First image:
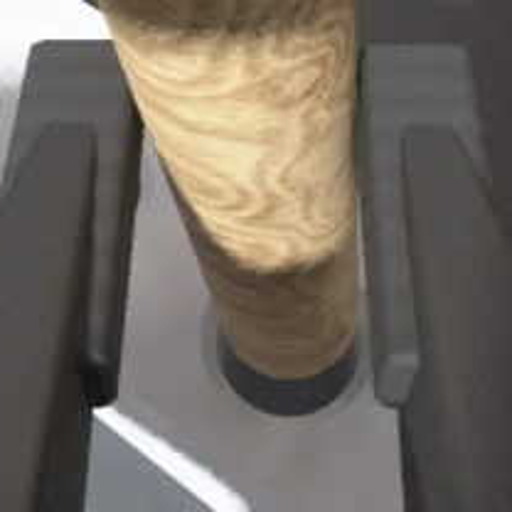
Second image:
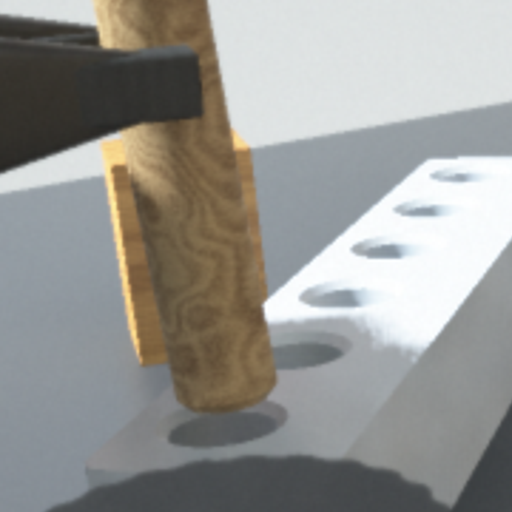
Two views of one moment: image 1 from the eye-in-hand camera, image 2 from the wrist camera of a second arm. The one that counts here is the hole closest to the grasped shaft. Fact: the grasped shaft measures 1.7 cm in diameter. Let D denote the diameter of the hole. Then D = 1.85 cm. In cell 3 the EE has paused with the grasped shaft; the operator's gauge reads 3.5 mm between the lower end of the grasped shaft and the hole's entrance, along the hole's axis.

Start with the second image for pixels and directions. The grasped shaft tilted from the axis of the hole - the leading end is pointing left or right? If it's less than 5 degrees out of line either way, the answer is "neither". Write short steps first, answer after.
Leading end at [229, 401]
50 mm back along its center line: [168, 95]
If it were straight, that would be at [188, 94]
The difference has a component of 19.9 px left
At about 6.56 px/mm, that's 19.9 / 6.56 = 3.0 mm
Its back end leans asin(3.0 / 50) = 3° that way, so its leading end points right
Answer: neither

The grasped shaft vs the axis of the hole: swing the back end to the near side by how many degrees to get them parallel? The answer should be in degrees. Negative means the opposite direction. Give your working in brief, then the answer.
If it were straight, the grasped shaft would be seen about 70° from end-on
It's seen about 74° from end-on
Its back end leans 74 - 70 = 4° to the far side, so its leading end points to the near side
Answer: 4

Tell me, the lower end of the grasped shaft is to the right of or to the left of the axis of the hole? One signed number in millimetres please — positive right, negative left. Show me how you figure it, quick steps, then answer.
Leading end at [229, 401], hole at [222, 421]
Gap along the axis ≈ 3.5 mm
Pushed straight in, it lands at [231, 420]
Its miss has a component of 9.8 px right
Scale that way ≈ 6.04 px/mm
Offset = 9.8 / 6.04 = 1.6 mm
Answer: 1.6
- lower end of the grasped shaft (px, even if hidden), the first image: [291, 309]
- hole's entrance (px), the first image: [288, 332]
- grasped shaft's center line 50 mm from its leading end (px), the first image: [254, 121]
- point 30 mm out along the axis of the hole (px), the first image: [290, 230]
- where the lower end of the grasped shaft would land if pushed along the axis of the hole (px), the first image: [290, 319]
